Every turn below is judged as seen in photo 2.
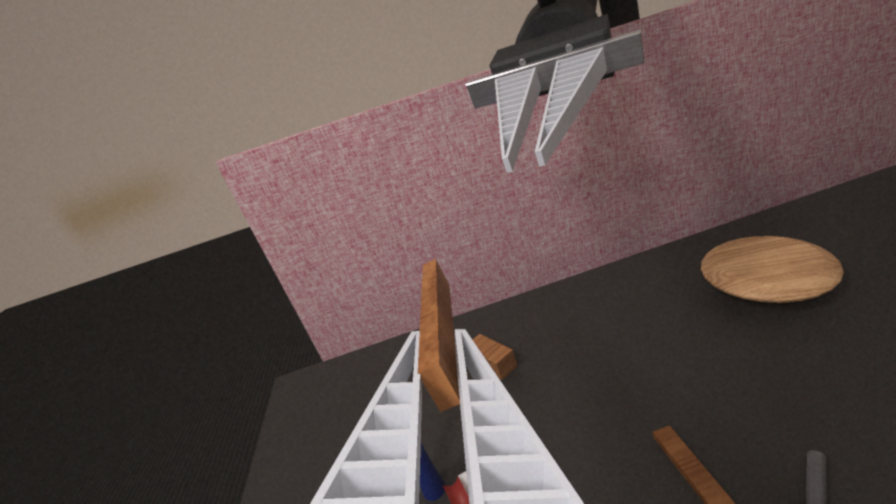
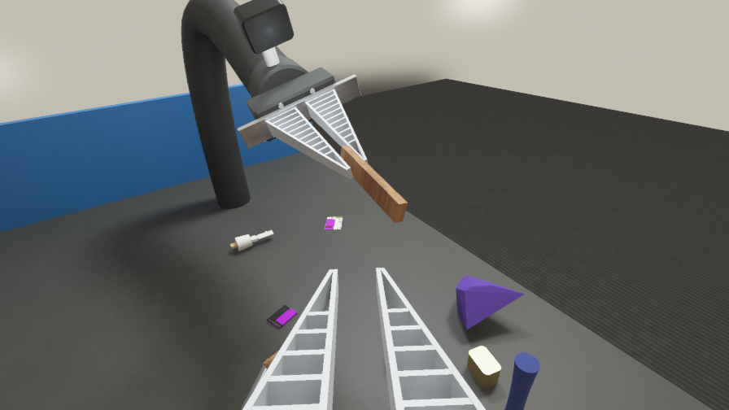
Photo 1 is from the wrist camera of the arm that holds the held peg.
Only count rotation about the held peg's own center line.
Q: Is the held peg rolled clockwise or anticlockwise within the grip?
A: Clockwise
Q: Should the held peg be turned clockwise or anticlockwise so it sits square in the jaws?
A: Anticlockwise
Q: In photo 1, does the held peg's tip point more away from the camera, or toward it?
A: Away
